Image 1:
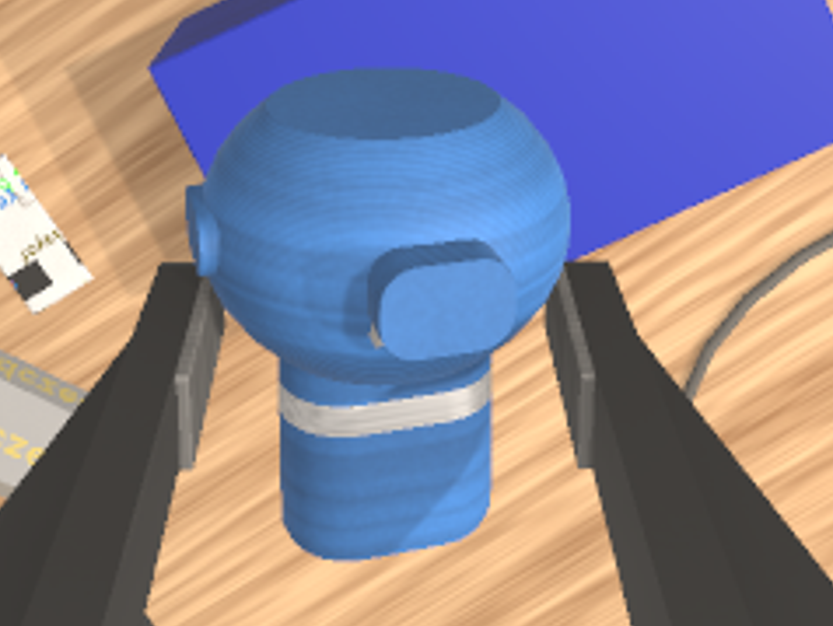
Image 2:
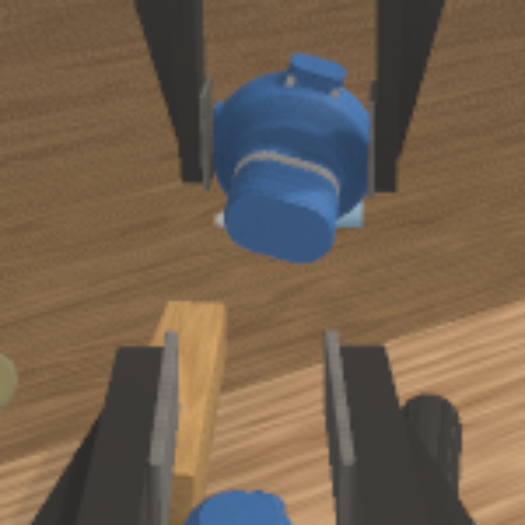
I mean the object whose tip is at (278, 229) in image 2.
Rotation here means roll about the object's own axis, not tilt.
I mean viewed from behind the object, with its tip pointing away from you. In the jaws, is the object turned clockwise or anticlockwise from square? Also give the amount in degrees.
15 degrees anticlockwise
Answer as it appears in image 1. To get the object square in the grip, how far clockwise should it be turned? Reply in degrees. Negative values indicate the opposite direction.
15
